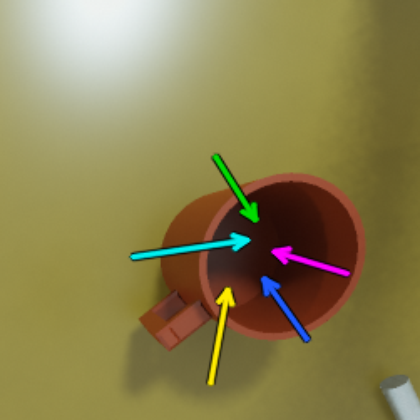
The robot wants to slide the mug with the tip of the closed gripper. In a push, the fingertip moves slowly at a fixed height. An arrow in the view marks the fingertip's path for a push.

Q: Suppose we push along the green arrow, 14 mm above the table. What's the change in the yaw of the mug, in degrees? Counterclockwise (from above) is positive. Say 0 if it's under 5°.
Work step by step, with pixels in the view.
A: The push goes from (215, 156) to (255, 219).
In the view, it goes mostly down.
The center of mass is at (233, 263). Projected to the push's height, it's at (219, 262).
The push's line passes right of the center of mass.
Pushing down, right of the center of mass, turns it clockwise.
Answer: -35
